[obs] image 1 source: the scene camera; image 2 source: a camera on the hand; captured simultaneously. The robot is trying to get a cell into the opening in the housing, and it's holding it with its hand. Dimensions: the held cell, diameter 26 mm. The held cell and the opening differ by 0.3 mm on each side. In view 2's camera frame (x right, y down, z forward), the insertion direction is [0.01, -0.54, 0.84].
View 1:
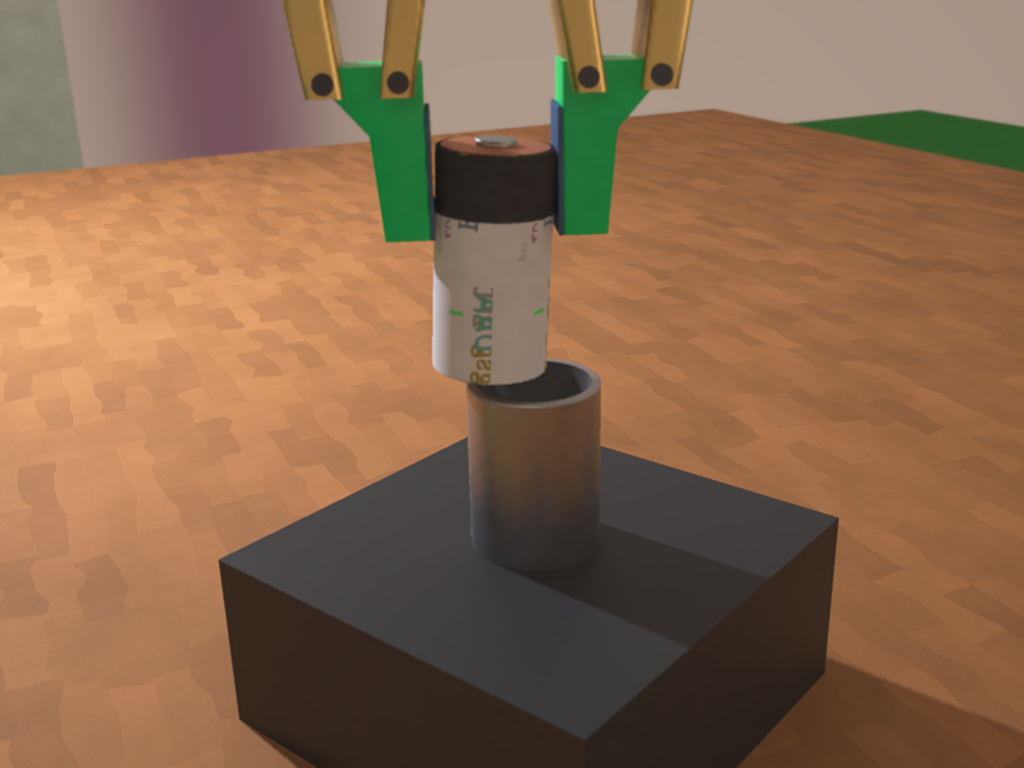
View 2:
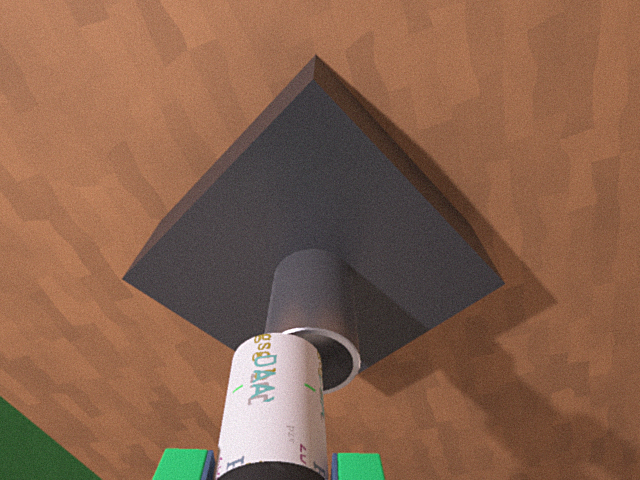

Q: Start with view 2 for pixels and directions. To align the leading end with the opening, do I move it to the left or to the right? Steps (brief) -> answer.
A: Leading end at (277, 363), opening at (310, 364)
Gap along the axis ≈ 2.9 mm
Pushed straight in, it lands at (278, 355)
Its miss has a component of 32.6 px to the left
Scale that way ≈ 3.29 px/mm
Offset = 32.6 / 3.29 = 9.9 mm
Final answer: Right
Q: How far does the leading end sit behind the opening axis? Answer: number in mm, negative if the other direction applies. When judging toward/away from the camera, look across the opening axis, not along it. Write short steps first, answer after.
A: View 2: leading end at (277, 363), opening at (310, 364)
View 1: leading end at (489, 365), opening at (533, 380)
Let g be the gap along the axis, d the offset away from view 2's camera, and s the offset to the right in view 2
s ≈ -9.9 mm
In view 2 it looks -0.1 mm out along the axis: 0.77 g + 0.64 d + 0.03 s = -0.1
In view 1 it looks 3.7 mm out along the axis: 0.93 g - 0.36 d + 0.01 s = 3.7
Solving: g = 2.9 mm, d = -3.1 mm
Final answer: -3.1
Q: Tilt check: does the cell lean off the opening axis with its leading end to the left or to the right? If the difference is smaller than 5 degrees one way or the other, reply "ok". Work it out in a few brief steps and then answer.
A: Leading end at (277, 363)
30 mm back along its center line: (272, 465)
If it were straight, that would be at (264, 465)
The difference has a component of 7.3 px to the right
At about 4.29 px/mm, that's 7.3 / 4.29 = 1.7 mm
Its rear end leans asin(1.7 / 30) = 3° that way, so its leading end points to the left
Final answer: ok
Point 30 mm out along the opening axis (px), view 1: (531, 252)
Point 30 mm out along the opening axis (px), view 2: (306, 462)
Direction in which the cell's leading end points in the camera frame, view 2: [-0.05, -0.54, 0.84]
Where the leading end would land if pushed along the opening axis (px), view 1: (489, 377)
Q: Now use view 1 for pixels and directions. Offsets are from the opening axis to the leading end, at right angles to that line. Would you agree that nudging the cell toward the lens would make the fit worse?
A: No
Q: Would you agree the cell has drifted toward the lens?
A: No
